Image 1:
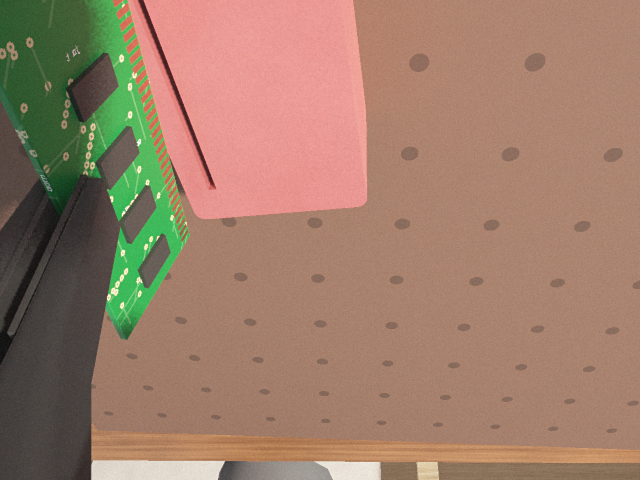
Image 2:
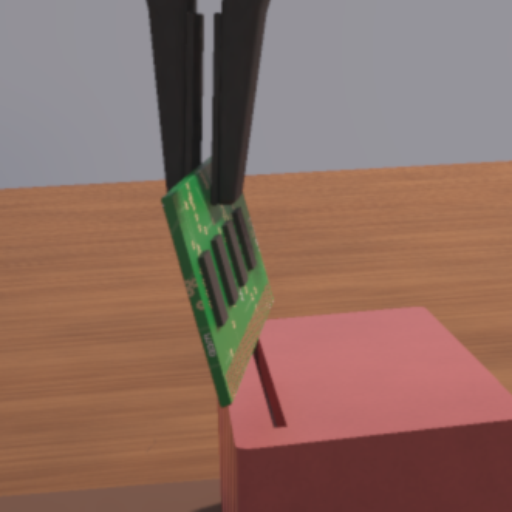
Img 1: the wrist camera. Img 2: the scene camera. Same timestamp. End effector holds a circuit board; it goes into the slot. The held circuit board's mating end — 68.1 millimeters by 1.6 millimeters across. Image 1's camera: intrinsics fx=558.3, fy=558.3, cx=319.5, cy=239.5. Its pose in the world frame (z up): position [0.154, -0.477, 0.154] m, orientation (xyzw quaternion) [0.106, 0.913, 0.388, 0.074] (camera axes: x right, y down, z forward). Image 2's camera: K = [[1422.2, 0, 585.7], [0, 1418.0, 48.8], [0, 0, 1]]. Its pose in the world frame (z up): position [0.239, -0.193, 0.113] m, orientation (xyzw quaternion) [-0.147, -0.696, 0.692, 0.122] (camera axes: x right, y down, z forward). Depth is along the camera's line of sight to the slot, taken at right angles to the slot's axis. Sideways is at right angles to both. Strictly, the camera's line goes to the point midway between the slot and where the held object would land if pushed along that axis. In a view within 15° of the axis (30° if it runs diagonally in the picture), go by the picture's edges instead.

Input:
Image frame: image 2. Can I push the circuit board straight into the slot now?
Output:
Not yet. Swing the circuit board's rear end 13 deg to the right, pivoting on its leading end. Twist it 9 deg anticlockwise, as seen from its rear end. Move the circuit board 2 mm to the right and 9 mm away from the viewer. Then push it straight in.
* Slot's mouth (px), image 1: (159, 54)
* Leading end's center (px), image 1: (155, 115)
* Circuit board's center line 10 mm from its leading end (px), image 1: (129, 147)
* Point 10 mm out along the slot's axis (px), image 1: (145, 82)
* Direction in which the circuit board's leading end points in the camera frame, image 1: [0.28, -0.72, 0.64]
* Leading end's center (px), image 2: (251, 346)
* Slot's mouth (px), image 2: (264, 375)
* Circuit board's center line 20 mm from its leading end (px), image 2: (217, 229)
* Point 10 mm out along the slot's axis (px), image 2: (262, 316)
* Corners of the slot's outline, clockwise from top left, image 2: (247, 336), (258, 335), (287, 425), (273, 426)
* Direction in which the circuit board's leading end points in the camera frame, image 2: [0.25, 0.96, 0.07]
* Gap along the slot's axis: 7 mm
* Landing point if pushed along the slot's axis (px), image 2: (252, 388)
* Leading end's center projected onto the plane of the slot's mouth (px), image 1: (163, 96)
